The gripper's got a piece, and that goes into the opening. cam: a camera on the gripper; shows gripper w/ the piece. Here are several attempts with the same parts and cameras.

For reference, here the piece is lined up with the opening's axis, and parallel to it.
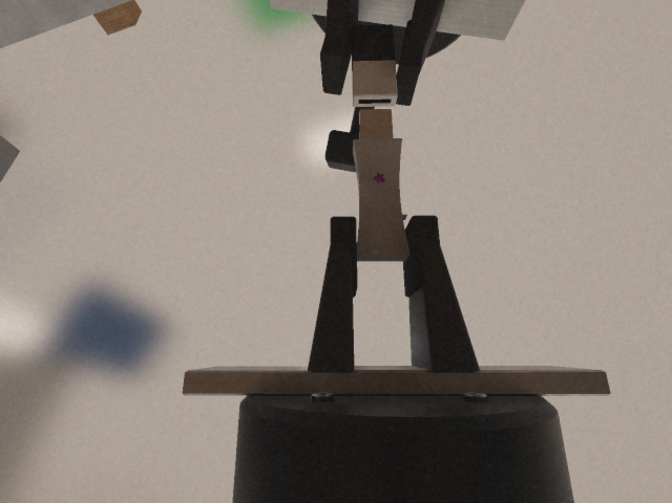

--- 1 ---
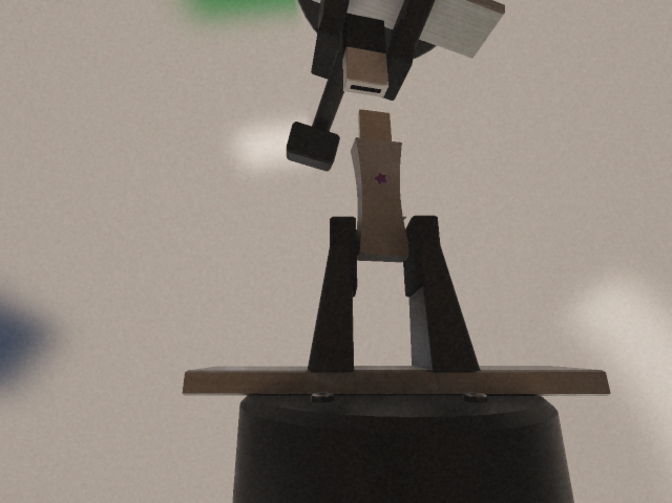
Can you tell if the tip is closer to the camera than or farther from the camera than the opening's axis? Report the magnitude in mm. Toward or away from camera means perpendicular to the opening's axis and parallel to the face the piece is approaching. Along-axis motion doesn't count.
farther, 0.6 mm
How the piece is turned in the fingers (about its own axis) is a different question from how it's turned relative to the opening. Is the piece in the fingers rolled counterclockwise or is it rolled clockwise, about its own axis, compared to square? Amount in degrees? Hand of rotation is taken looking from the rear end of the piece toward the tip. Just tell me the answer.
clockwise, 12°
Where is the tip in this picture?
[373, 112]
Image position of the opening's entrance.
[365, 89]
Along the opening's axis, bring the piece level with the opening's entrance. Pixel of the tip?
[372, 89]
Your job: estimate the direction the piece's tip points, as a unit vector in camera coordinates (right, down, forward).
[-0.01, -0.95, 0.31]
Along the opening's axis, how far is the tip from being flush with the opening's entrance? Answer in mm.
10.6 mm

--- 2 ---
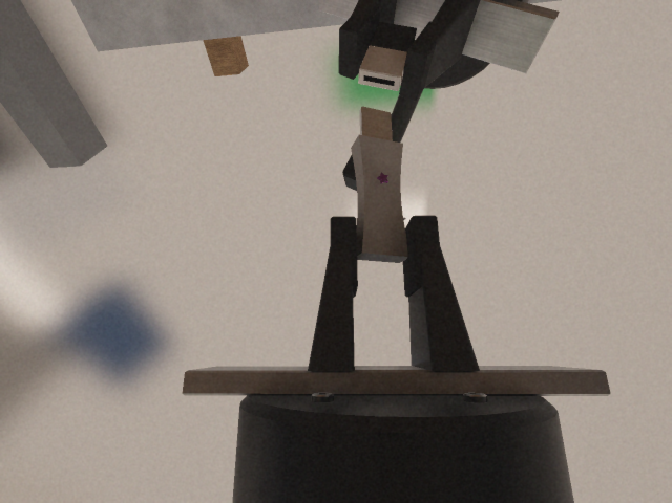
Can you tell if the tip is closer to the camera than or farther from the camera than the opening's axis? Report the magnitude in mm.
farther, 1.9 mm
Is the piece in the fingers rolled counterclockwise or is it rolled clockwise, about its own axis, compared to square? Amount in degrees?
clockwise, 19°
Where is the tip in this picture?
[375, 110]
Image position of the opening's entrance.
[378, 80]
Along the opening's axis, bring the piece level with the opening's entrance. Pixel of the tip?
[383, 87]
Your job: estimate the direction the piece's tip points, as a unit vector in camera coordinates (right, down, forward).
[0.00, -0.96, 0.29]
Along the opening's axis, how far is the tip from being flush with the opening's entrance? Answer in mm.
13.7 mm

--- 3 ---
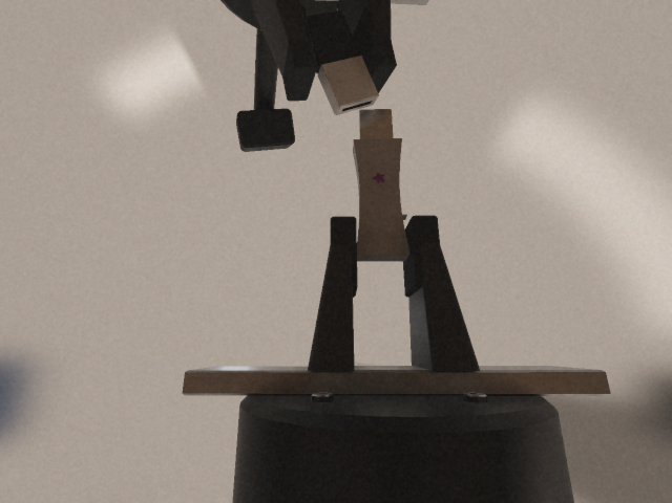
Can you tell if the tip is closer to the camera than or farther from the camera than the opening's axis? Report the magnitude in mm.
farther, 5.6 mm
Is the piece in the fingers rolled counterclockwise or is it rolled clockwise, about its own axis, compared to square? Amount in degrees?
0°
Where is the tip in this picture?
[375, 110]
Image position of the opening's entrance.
[357, 106]
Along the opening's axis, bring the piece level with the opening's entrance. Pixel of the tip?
[372, 104]
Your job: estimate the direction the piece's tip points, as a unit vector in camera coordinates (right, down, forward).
[0.00, -0.96, 0.29]
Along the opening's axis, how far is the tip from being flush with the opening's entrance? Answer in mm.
2.5 mm

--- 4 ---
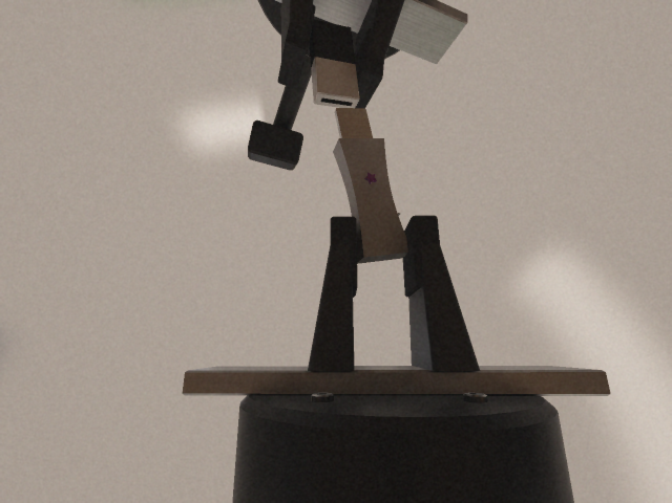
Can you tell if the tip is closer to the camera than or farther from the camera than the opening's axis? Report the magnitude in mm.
closer, 0.9 mm
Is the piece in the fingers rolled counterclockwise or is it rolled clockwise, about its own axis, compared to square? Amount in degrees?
clockwise, 17°
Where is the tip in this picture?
[350, 109]
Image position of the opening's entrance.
[336, 102]
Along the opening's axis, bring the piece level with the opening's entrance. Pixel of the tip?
[348, 98]
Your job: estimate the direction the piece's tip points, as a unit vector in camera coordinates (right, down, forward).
[-0.18, -0.95, 0.25]
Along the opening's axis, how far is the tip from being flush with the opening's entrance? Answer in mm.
4.7 mm

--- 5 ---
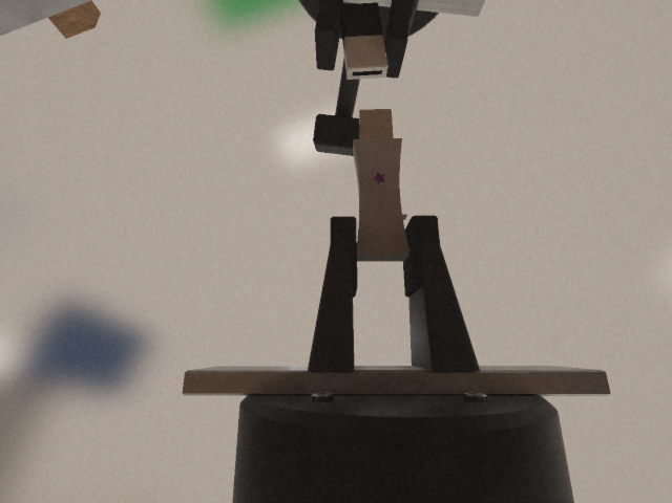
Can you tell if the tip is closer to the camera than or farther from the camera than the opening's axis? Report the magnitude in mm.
closer, 5.6 mm
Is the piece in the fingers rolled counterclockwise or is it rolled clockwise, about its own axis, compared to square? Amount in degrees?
0°
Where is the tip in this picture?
[375, 110]
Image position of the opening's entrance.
[367, 73]
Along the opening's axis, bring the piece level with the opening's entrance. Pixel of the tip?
[368, 61]
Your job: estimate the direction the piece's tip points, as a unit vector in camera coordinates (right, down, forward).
[0.00, -0.96, 0.29]
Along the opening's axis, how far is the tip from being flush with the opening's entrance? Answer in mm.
22.5 mm

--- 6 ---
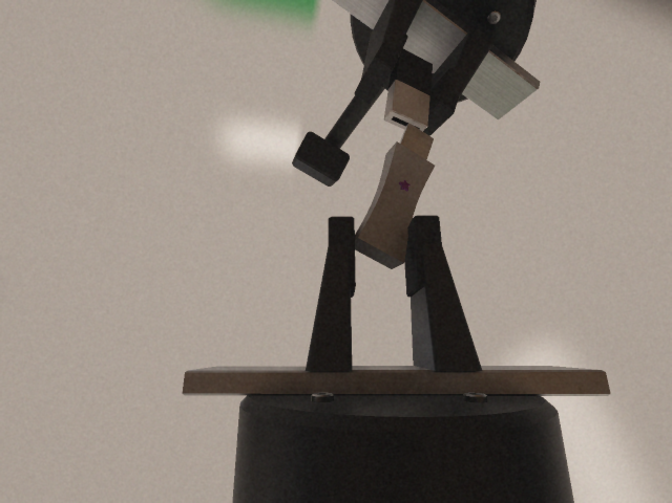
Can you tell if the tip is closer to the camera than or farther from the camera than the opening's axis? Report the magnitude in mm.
farther, 1.9 mm
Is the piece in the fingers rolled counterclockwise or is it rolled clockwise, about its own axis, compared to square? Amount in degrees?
clockwise, 23°
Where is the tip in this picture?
[420, 132]
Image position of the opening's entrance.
[405, 124]
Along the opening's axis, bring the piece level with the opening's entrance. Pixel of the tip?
[420, 127]
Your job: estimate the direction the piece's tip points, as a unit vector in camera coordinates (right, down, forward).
[0.36, -0.83, 0.42]
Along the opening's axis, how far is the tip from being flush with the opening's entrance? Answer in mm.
2.0 mm
